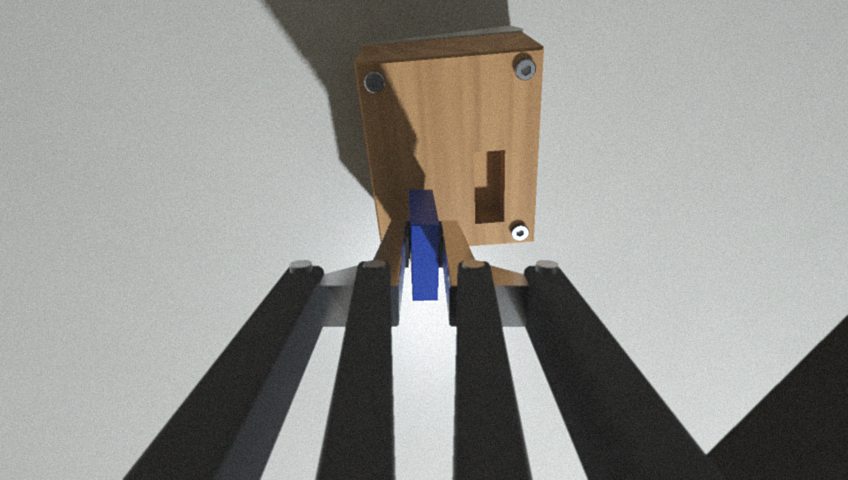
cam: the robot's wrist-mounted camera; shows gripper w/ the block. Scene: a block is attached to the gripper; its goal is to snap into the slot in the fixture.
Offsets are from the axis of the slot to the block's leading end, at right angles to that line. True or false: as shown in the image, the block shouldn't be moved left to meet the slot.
True
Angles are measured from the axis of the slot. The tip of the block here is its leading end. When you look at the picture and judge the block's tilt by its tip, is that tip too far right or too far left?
The tip is too far left.
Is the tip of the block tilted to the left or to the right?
The tip is tilted to the left.
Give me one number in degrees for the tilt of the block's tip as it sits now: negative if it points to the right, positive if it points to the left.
+3°
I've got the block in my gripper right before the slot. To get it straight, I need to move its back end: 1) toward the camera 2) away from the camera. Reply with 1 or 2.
2
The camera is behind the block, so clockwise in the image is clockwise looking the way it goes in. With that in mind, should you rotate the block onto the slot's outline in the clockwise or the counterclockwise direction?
Rotate it in the counterclockwise direction.
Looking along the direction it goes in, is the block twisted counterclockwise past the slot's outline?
No.
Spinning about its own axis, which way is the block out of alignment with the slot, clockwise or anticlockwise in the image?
It's out clockwise.
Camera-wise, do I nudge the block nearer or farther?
nearer
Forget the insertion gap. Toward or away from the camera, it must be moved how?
Toward the camera
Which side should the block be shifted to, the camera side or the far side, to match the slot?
The camera side, 6 mm.
